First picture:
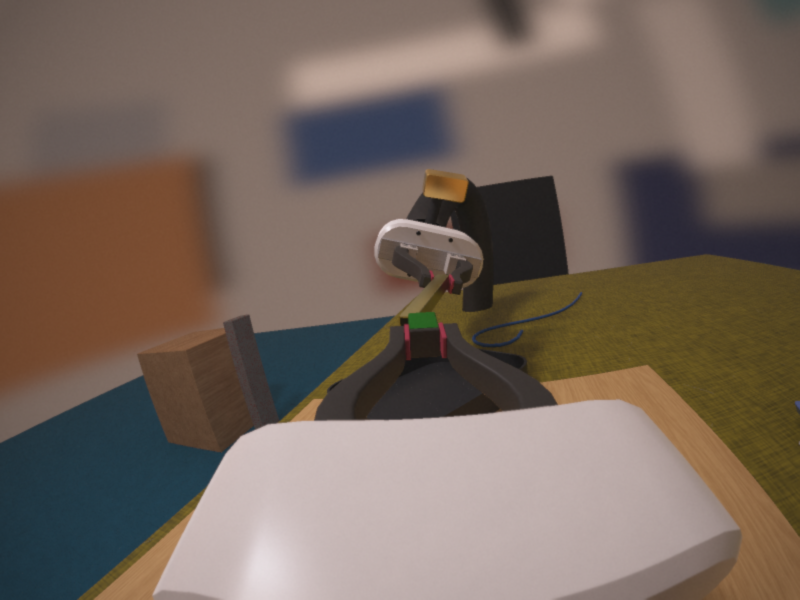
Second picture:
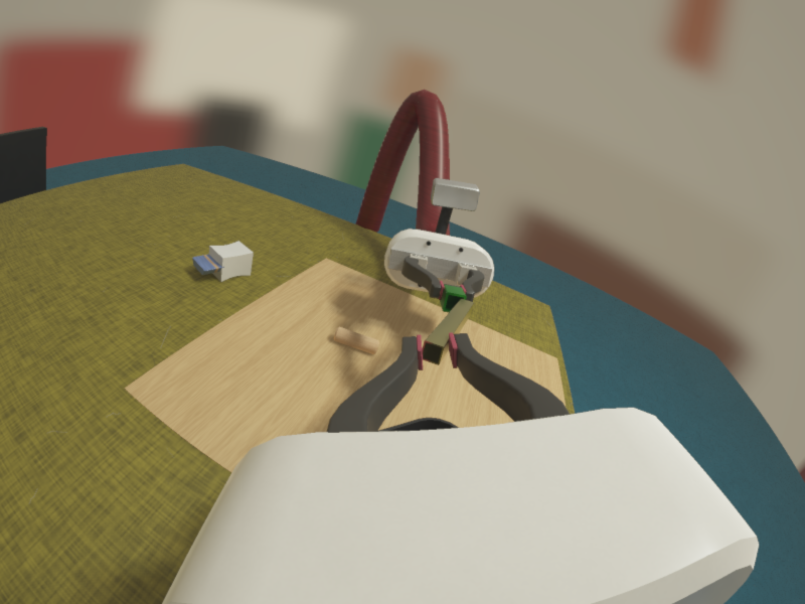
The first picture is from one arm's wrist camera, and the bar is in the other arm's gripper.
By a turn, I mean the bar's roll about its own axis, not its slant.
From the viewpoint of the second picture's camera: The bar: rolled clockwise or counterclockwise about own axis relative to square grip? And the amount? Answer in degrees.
clockwise, 17°

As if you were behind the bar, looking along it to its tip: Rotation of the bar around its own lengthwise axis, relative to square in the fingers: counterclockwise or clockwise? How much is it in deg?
clockwise, 17°

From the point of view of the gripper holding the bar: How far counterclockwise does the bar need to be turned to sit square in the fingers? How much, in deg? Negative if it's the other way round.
+17

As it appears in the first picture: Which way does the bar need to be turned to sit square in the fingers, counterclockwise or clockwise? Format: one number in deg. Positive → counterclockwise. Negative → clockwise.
-17

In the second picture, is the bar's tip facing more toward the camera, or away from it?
away
